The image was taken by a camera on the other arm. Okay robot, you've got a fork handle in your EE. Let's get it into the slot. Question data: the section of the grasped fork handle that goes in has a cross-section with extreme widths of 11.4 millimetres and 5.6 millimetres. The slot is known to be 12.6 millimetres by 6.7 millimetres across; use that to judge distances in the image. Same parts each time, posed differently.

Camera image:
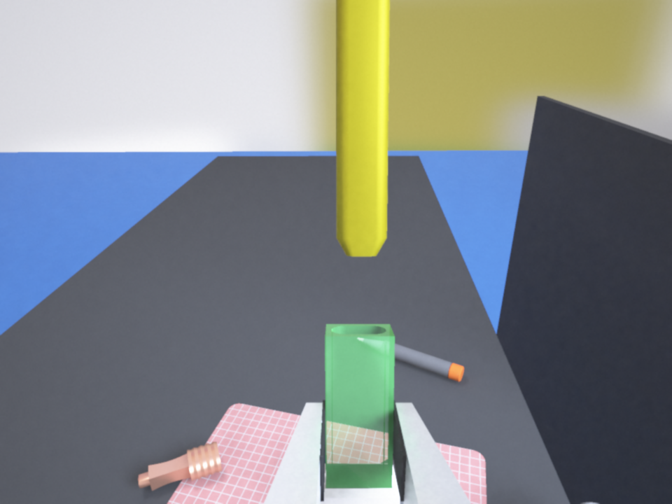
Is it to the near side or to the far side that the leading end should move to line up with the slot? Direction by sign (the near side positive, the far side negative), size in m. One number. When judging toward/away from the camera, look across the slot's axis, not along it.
0.000
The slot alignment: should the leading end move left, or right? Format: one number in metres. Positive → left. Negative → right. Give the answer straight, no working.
0.000
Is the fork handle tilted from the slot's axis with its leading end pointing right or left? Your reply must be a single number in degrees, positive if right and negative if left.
0

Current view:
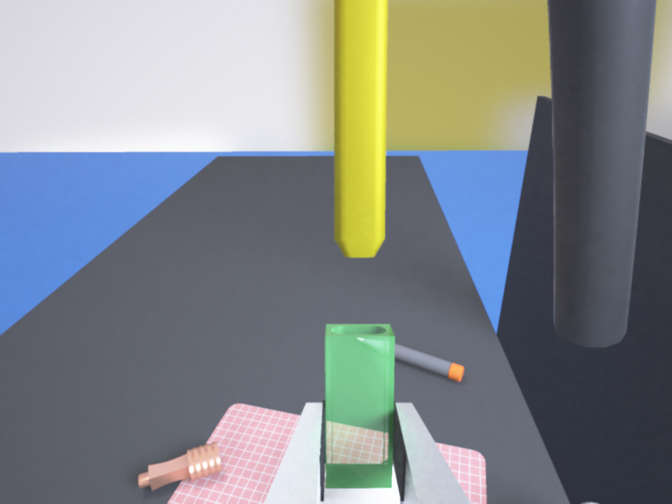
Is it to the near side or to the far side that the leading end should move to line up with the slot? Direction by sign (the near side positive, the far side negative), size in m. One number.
0.000
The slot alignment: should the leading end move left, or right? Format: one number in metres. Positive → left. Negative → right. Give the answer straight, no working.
0.000
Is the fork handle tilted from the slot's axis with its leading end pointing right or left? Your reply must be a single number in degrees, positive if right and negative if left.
0

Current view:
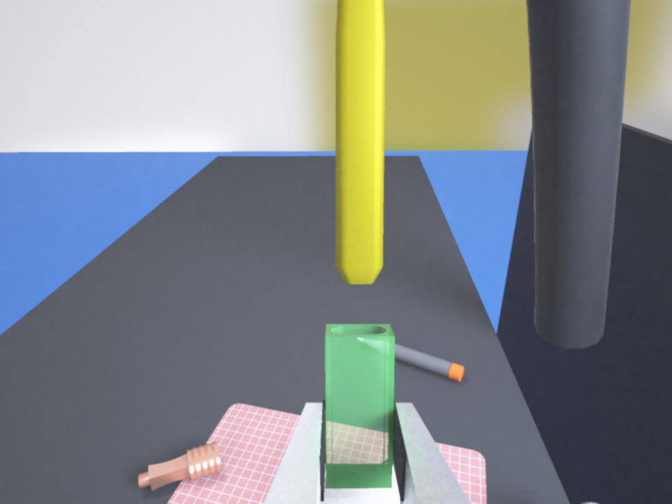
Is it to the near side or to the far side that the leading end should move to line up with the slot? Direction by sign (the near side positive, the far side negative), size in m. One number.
+0.007
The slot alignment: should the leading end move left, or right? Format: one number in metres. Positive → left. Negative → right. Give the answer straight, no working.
0.000
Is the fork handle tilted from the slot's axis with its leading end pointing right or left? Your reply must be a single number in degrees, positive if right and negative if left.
0

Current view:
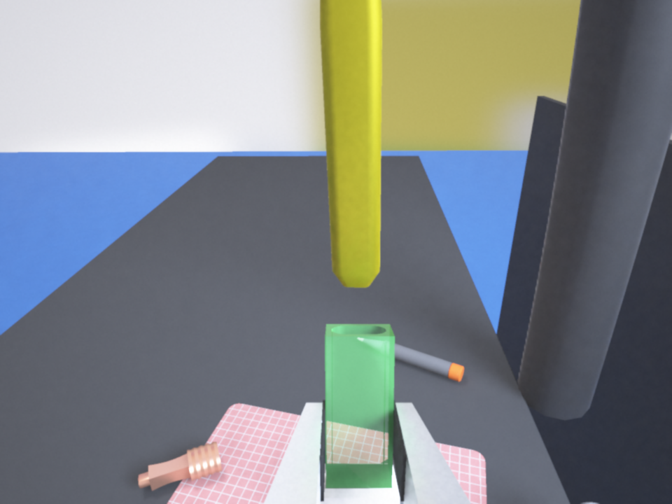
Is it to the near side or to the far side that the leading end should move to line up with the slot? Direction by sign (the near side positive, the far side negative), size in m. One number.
+0.006
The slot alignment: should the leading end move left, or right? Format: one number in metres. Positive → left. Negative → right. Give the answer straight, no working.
-0.001
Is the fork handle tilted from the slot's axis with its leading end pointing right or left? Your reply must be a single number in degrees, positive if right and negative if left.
+1

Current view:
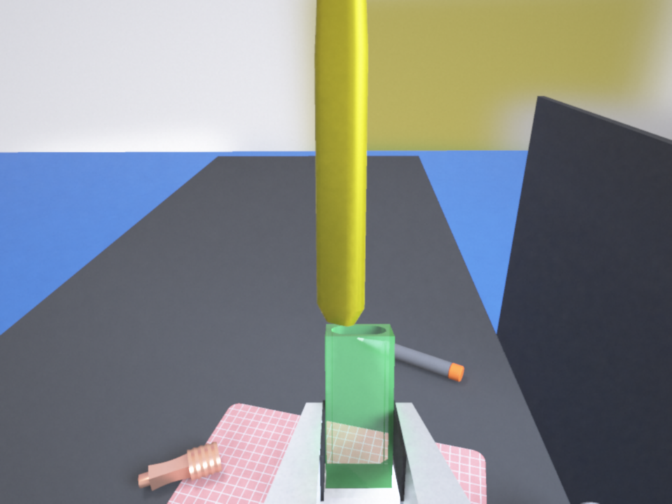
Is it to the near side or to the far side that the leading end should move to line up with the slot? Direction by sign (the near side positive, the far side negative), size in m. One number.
-0.003
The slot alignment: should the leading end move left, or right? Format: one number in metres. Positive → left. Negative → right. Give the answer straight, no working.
-0.004
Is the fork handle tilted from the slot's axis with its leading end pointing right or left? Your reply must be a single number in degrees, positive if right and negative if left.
0

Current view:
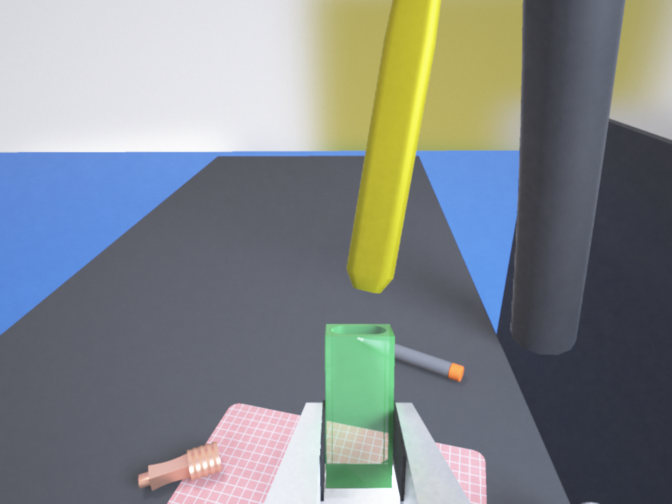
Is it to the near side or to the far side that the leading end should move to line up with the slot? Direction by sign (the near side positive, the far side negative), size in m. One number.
+0.003
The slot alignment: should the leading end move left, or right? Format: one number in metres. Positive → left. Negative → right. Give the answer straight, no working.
+0.002
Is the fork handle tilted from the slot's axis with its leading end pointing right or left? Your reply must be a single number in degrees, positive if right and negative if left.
-9

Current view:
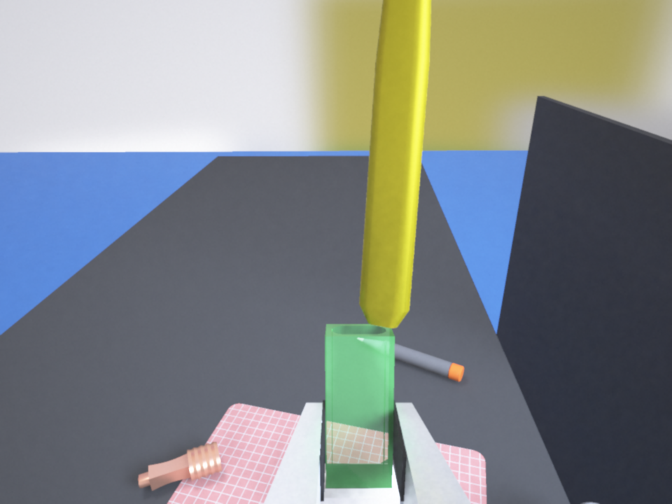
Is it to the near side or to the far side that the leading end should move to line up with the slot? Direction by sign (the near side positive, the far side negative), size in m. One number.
-0.003
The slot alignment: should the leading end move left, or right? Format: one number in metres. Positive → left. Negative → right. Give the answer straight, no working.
+0.005
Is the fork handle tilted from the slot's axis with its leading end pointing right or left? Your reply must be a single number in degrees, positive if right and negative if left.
-3

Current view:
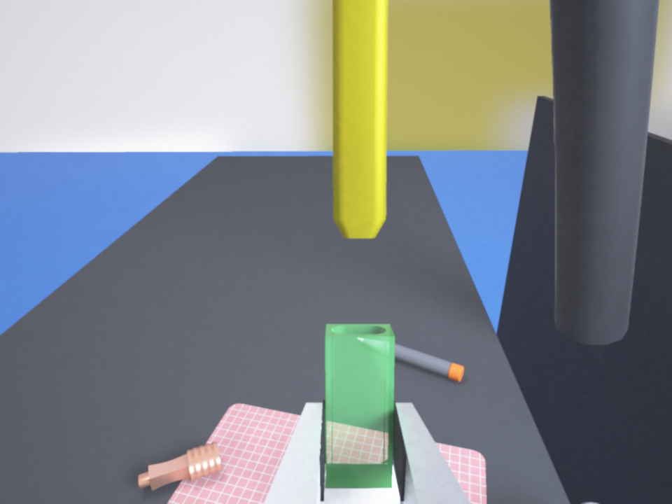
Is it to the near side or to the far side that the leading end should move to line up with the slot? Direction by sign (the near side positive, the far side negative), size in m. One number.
-0.003
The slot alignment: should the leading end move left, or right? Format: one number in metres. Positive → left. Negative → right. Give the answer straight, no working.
0.000
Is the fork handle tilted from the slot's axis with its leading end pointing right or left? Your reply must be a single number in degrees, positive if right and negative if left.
0
